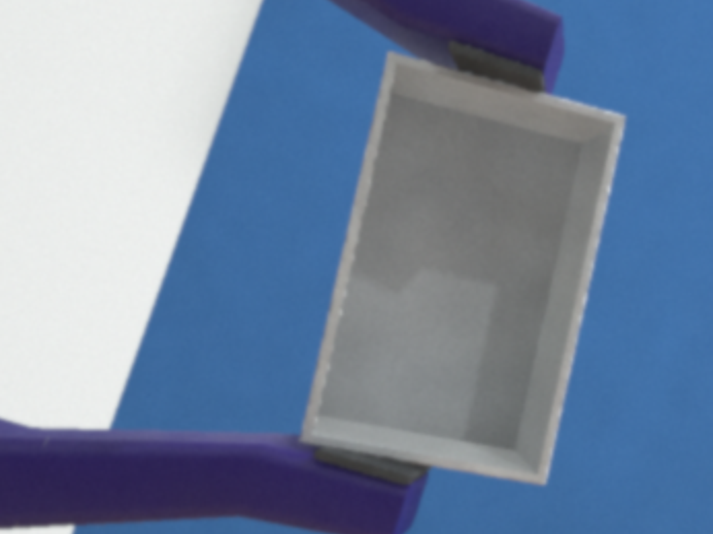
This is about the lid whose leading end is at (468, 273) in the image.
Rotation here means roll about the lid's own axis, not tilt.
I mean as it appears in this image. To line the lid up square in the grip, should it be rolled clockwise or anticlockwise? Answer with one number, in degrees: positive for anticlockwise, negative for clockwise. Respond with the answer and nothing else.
-5
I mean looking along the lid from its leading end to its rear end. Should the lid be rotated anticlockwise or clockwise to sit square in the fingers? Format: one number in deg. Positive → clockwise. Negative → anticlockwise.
+5
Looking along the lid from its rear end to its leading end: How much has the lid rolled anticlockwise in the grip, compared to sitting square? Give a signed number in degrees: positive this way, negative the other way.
-5
